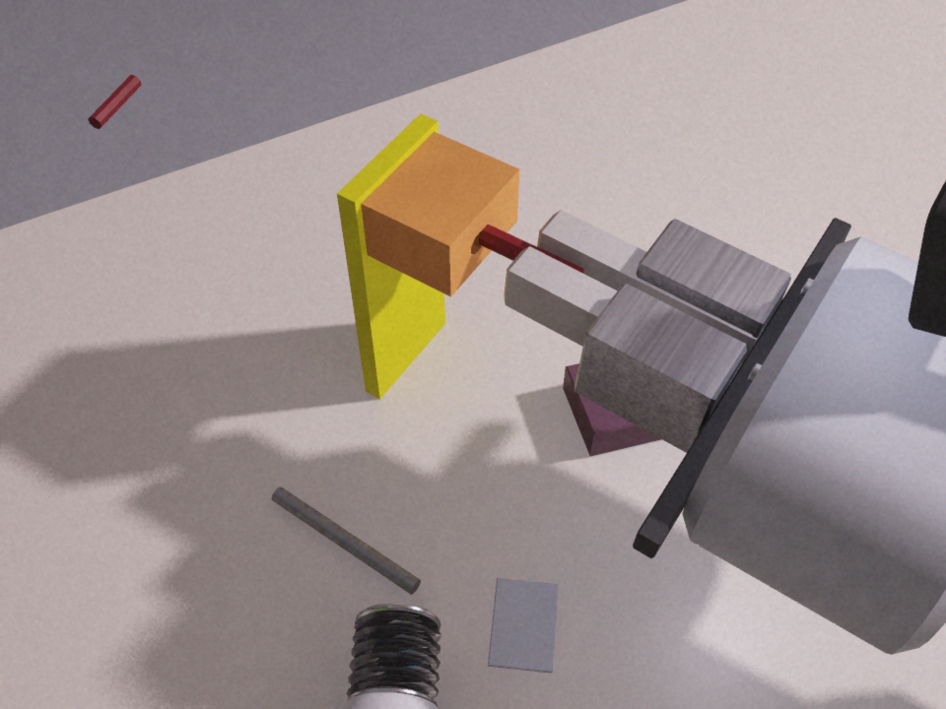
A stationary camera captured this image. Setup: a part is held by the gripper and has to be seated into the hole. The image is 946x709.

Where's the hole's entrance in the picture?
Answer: (478, 243)

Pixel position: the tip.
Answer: (484, 234)

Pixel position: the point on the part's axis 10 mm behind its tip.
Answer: (513, 248)

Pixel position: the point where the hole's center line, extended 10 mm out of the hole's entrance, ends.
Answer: (506, 256)

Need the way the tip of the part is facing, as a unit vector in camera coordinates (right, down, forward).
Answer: [-0.83, -0.44, 0.35]

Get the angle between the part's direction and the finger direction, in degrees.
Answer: 4 deg

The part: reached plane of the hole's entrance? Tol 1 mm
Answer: Yes

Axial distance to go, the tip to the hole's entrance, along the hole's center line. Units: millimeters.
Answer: 0 mm

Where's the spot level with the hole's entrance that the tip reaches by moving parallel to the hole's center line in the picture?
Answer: (484, 234)

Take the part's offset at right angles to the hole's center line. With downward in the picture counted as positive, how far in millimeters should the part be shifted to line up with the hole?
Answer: +3 mm

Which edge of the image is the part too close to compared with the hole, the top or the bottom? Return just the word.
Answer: top

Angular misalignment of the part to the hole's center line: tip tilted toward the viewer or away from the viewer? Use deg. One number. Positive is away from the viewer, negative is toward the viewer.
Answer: 1
